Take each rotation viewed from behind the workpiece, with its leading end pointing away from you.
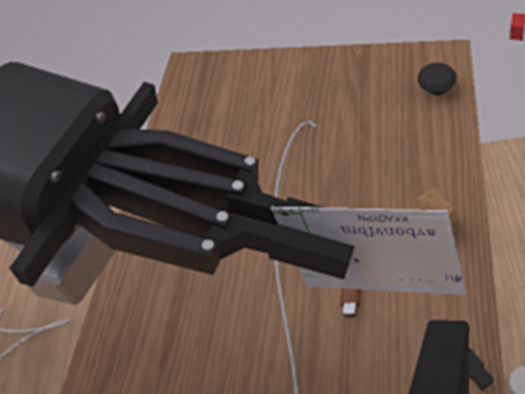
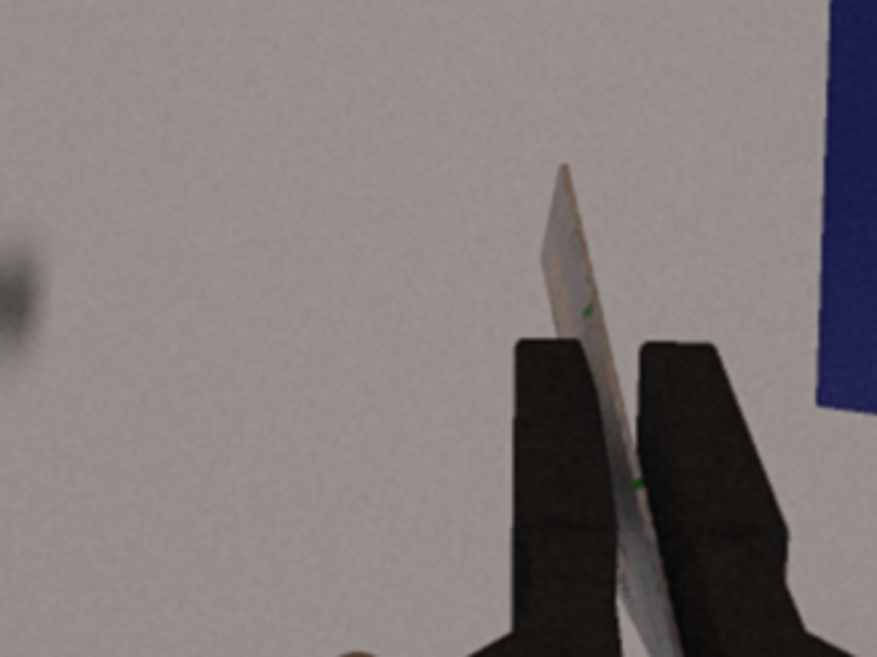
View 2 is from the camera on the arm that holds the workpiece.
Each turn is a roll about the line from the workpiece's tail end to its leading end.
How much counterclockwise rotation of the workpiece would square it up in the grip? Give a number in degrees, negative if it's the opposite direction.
-13
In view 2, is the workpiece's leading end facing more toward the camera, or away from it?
away
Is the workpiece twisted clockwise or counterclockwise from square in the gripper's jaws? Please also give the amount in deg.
13° counterclockwise
